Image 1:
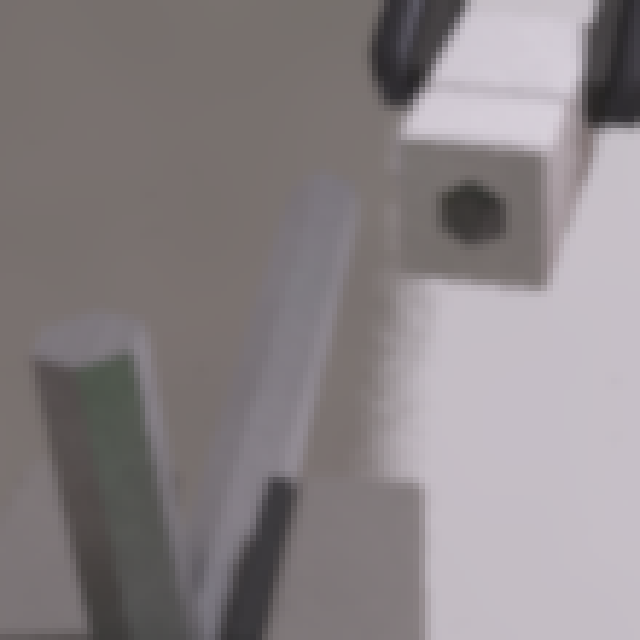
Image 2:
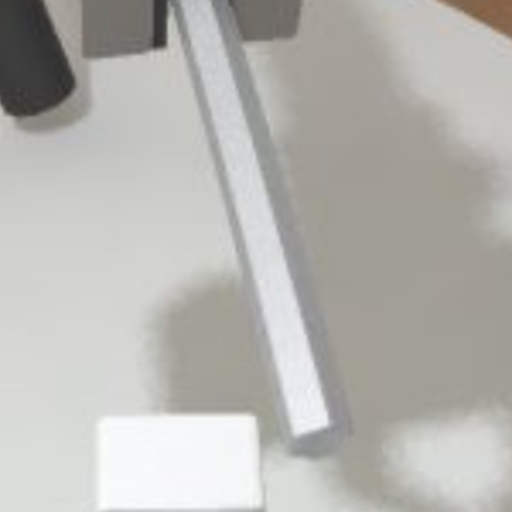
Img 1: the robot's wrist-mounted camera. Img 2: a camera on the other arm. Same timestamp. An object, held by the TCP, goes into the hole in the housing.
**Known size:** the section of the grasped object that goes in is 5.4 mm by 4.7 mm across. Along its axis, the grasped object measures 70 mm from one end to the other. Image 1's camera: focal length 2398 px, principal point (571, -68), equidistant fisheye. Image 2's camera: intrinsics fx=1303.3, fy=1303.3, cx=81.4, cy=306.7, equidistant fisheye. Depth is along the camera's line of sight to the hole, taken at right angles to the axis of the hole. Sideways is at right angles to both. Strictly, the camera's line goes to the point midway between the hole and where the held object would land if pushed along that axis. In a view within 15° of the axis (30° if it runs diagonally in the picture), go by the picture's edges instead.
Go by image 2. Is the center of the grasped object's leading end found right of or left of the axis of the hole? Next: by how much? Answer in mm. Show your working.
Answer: Tip at (321, 446), hole at (175, 455)
Gap along the axis ≈ 0.5 mm
Pushed straight in, it lands at (322, 452)
Its miss has a component of 146.6 px right
Scale that way ≈ 13.61 px/mm
Offset = 146.6 / 13.61 = 10.8 mm
Final answer: right, 10.8 mm

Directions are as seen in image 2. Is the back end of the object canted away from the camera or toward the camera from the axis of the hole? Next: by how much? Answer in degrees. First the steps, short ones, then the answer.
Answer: Tip at (321, 446)
30 mm back along its center line: (237, 134)
If it were straight, that would be at (286, 147)
The difference has a component of 19.8 px toward the camera
At about 7.86 px/mm, that's 19.8 / 7.86 = 2.5 mm
Its back end leans asin(2.5 / 30) = 5° that way, so its tip points away from the camera
Final answer: toward, 5 degrees

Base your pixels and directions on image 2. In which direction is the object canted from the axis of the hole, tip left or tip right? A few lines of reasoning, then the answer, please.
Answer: Tip at (321, 446)
30 mm back along its center line: (237, 134)
If it were straight, that would be at (286, 147)
The difference has a component of 47.8 px left
At about 11.49 px/mm, that's 47.8 / 11.49 = 4.2 mm
Its back end leans asin(4.2 / 30) = 8° that way, so its tip points right
Final answer: right

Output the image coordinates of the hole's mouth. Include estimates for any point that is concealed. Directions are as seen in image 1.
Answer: (472, 214)

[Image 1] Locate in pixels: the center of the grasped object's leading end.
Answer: (325, 202)

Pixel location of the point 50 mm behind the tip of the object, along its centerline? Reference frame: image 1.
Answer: (224, 575)

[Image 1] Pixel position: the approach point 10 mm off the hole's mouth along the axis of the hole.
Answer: (442, 281)

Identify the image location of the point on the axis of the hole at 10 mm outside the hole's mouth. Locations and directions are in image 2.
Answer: (171, 342)

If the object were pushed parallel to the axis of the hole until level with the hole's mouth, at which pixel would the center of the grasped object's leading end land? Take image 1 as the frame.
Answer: (327, 198)
